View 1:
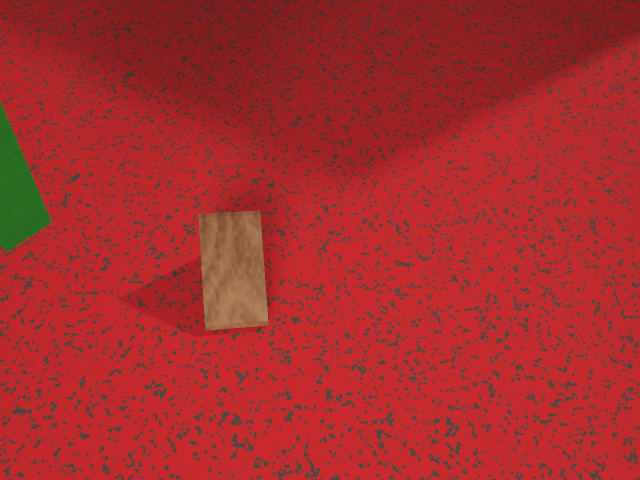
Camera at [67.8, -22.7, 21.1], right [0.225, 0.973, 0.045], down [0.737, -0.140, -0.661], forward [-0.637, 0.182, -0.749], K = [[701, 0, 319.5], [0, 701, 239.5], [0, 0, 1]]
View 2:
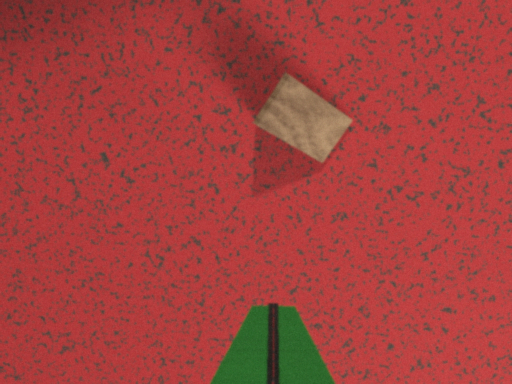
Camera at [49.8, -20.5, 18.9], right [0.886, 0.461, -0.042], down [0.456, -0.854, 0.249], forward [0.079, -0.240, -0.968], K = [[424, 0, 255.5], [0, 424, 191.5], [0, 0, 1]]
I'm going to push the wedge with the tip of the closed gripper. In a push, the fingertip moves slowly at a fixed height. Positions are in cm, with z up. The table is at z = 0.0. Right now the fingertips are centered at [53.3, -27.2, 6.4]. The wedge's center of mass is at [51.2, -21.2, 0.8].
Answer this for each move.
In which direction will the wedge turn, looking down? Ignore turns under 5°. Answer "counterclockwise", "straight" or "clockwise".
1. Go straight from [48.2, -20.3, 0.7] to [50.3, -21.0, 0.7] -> straight
